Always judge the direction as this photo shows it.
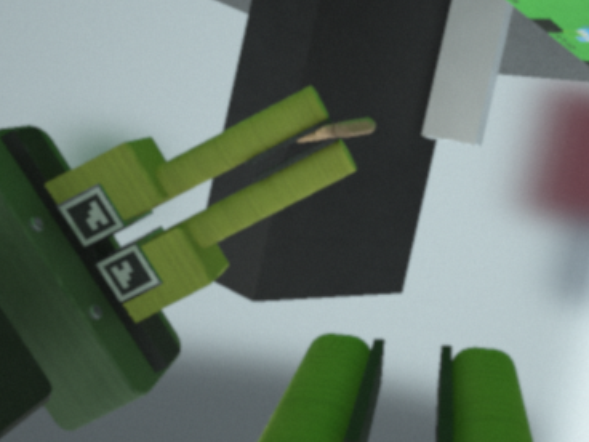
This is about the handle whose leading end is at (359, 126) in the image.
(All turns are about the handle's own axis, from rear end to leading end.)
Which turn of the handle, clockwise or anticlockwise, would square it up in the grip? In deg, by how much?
19° anticlockwise

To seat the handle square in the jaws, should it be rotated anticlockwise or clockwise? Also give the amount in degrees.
19° anticlockwise
